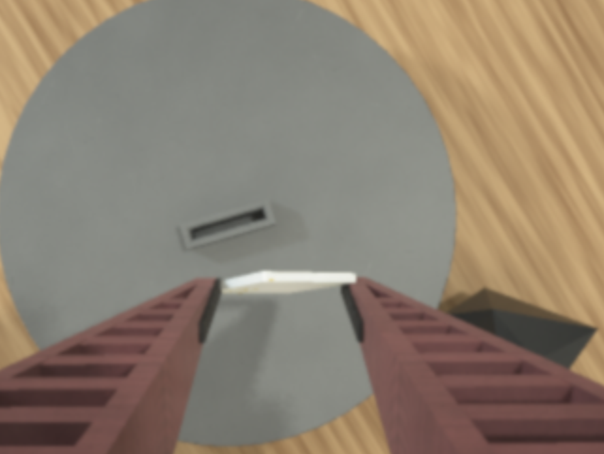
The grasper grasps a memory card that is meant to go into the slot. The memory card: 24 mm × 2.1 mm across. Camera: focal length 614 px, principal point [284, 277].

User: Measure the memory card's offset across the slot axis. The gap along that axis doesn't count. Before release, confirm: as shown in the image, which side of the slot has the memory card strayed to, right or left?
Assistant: Right
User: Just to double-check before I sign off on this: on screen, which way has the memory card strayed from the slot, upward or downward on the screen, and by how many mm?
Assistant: Downward, 20.1 mm
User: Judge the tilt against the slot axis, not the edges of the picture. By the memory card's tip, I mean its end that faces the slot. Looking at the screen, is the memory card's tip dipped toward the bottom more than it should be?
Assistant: Yes
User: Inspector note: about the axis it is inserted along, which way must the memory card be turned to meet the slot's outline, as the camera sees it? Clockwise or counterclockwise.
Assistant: counterclockwise
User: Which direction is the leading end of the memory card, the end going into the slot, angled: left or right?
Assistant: left
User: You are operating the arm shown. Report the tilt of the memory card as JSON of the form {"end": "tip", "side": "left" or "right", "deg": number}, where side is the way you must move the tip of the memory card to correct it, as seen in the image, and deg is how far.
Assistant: {"end": "tip", "side": "right", "deg": 29}
